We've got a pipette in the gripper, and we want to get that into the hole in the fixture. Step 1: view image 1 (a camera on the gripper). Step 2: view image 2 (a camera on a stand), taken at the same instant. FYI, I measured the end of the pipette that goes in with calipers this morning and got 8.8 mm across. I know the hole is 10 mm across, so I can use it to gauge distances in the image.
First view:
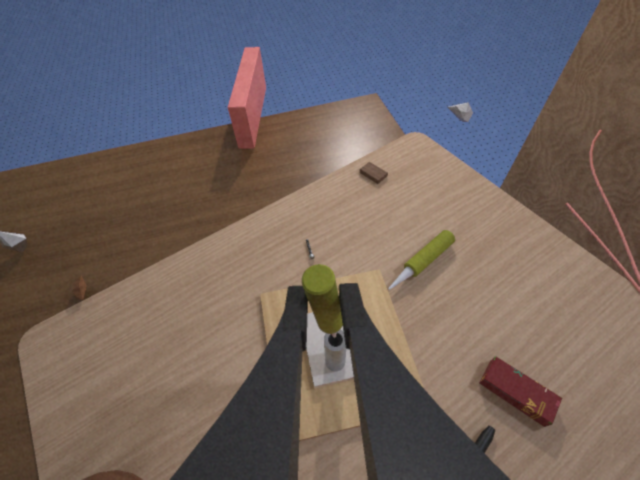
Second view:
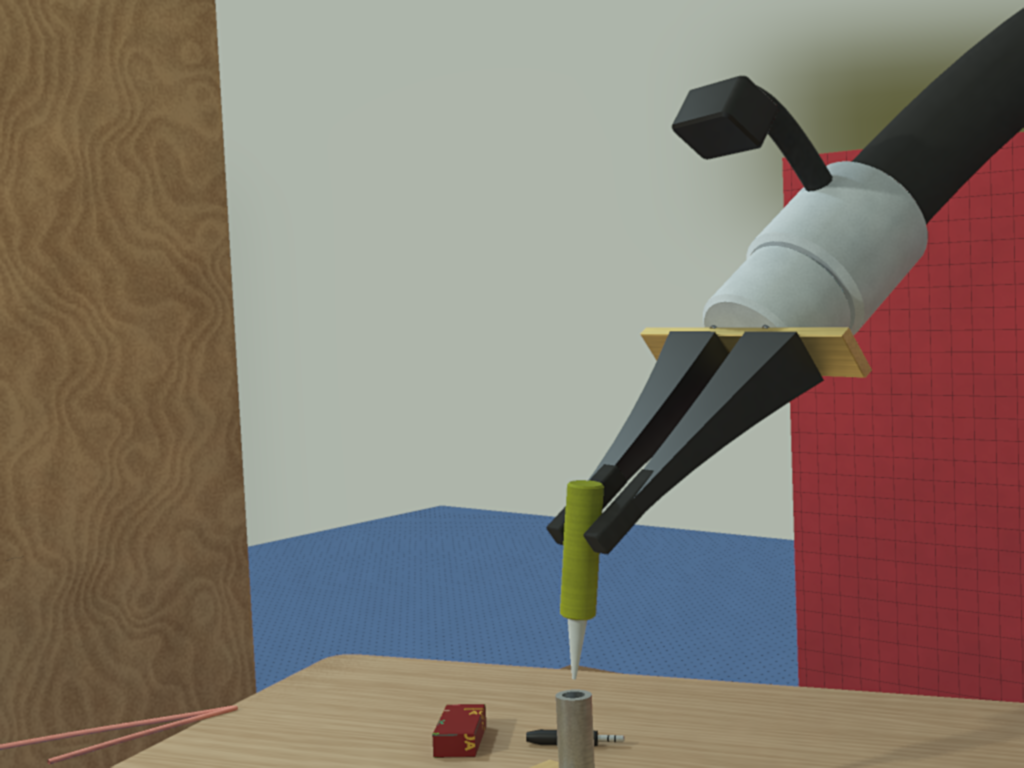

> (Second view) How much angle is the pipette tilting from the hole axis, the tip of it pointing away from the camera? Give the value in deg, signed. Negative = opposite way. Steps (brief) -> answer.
If it were straight, the pipette would be seen about 74° from end-on
It's seen about 71° from end-on
Its top leans 74 - 71 = 3° towards the camera, so its tip points away from the camera
Answer: 3
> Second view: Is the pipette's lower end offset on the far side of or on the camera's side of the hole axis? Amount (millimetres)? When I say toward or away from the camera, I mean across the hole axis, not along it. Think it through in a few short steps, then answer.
The second view: tip at (574, 678), hole at (573, 694)
The first view: tip at (334, 335), hole at (335, 339)
Let g be the gap along the axis, d the offset away from the second view's camera, and s the offset to the right in the second view
s ≈ 0.5 mm
In the second view it looks 6.8 mm out along the axis: 0.96 g + 0.29 d = 6.8
In the first view it looks -0.6 mm across the axis (right is positive): 0.85 d - 0.53 s = -0.6
Solving: g = 7.2 mm, d = -0.4 mm
Answer: 0.4 mm to the camera's side
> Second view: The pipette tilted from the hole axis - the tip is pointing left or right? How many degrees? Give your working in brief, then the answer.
Tip at (574, 678)
50 mm back along its center line: (580, 565)
If it were straight, that would be at (569, 564)
The difference has a component of 11.3 px right
At about 2.34 px/mm, that's 11.3 / 2.34 = 4.8 mm
Its top leans asin(4.8 / 50) = 6° that way, so its tip points left
Answer: 6 deg left
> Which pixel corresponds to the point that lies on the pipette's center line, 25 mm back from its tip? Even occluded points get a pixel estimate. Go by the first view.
(330, 323)
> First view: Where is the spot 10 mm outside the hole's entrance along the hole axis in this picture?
(335, 334)
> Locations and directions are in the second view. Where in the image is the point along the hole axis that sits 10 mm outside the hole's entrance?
(572, 672)
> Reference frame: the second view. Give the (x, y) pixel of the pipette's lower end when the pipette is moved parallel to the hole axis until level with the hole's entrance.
(574, 695)
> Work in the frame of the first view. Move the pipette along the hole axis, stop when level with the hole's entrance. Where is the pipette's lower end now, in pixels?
(334, 339)
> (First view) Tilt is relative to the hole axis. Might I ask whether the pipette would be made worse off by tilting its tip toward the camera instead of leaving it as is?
No
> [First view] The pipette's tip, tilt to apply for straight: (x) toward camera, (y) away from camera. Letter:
x
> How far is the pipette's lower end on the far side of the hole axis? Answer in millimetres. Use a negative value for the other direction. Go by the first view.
-0.2
